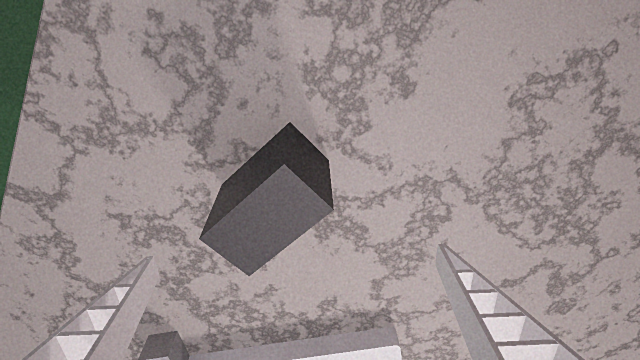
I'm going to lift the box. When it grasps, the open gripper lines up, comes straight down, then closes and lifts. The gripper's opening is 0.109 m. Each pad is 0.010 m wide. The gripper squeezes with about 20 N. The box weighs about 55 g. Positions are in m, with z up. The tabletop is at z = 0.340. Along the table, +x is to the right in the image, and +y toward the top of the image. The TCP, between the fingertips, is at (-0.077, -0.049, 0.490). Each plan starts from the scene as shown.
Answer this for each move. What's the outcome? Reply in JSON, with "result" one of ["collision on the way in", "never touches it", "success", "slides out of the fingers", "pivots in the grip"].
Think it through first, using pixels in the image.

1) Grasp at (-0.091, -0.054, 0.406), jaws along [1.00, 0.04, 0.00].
Open fingertips: (184, 177) and (371, 169)
Their height above the table: 0.066 m
Way in: clear.
The fingers overlap it by 0.005 m from their tips.
They meet a corner or a slope.
That's too steep for friction to hold.
Answer: {"result": "slides out of the fingers"}

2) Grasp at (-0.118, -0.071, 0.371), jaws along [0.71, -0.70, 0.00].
Open fingertips: (176, 120) and (301, 220)
Their height above the table: 0.031 m
Way in: clear.
The fingers overlap it by 0.040 m from their tips.
Width at the pads: 0.041 m
Once gripped, the pads press on it head-on.
Weight: about 55 g
Center of mass: (270, 195), 0.002 m horizontally from the middle of where it's gripped
The pads can hold that.
Answer: {"result": "success"}

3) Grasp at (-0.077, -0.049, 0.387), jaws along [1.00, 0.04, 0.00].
Open fingertips: (214, 156) and (389, 149)
Their height above the table: 0.047 m
Way in: clear.
The fingers overlap it by 0.024 m from their tips.
They meet a corner or a slope.
That's too steep for friction to hold.
Answer: {"result": "slides out of the fingers"}

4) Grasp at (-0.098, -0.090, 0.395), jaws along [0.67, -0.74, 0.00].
Open fingertips: (205, 160) and (326, 264)
Their height above the table: 0.055 m
Way in: clear.
The fingers overlap it by 0.016 m from their tips.
Width at the pads: 0.041 m
Once gripped, the pads press on it head-on.
Weight: about 55 g
Center of mass: (270, 195), 0.002 m horizontally from the middle of where it's gripped
The pads can hold that.
Answer: {"result": "success"}

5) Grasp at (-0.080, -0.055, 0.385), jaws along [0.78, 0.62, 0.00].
Open fingertips: (236, 207) and (368, 107)
Their height above the table: 0.045 m
Way in: a finger hits the box at (219, 226).
Answer: {"result": "collision on the way in"}

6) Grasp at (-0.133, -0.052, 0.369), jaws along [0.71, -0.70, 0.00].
Open fingertips: (147, 89) and (280, 196)
Their height above the table: 0.029 m
Way in: a finger hits the box at (273, 238).
Answer: {"result": "collision on the way in"}
